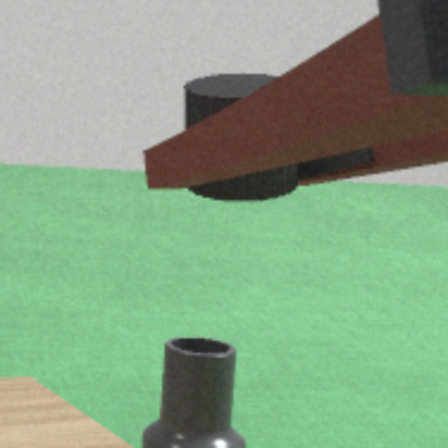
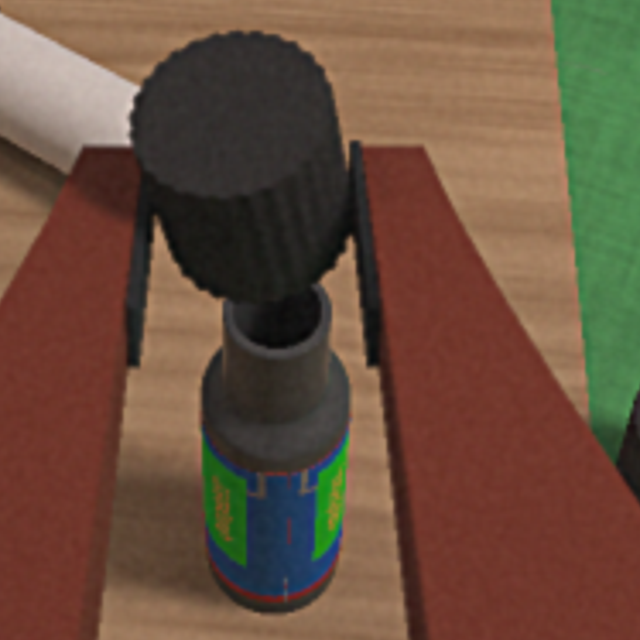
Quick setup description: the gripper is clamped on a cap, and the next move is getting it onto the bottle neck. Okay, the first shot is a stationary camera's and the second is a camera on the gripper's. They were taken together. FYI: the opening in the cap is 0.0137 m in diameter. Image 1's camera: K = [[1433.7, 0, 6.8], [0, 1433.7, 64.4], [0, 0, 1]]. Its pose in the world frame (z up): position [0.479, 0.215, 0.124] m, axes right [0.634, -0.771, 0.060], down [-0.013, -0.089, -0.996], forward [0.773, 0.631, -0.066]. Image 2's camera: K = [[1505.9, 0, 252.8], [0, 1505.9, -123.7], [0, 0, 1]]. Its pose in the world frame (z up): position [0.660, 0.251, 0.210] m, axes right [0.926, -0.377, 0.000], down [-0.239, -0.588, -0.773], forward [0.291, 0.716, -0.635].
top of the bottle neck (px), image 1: [200, 345]
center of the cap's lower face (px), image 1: [241, 185]
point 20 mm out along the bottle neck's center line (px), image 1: [208, 237]
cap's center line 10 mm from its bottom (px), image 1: [240, 129]
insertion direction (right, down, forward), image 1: [-0.06, 1.00, 0.07]
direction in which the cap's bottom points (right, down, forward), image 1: [0.05, 0.98, 0.20]
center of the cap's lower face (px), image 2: [260, 218]
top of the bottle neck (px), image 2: [277, 309]
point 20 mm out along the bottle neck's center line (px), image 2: [278, 201]
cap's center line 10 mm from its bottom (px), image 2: [244, 159]
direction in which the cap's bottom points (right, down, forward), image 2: [0.16, 0.72, 0.68]
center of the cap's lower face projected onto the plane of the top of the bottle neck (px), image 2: [259, 393]
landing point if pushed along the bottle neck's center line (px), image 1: [228, 363]
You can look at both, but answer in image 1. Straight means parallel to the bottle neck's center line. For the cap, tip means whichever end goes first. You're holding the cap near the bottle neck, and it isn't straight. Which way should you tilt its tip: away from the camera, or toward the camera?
toward
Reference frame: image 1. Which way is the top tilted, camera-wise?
Toward the camera.
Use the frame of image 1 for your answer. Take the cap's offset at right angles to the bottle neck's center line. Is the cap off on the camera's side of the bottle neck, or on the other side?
the camera's side
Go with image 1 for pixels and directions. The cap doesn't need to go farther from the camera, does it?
Yes, it does.
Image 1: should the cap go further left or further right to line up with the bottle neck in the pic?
further left
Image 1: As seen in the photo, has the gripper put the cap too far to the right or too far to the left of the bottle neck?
It has put it too far to the right.
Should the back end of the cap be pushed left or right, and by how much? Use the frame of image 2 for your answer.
Right, 9°
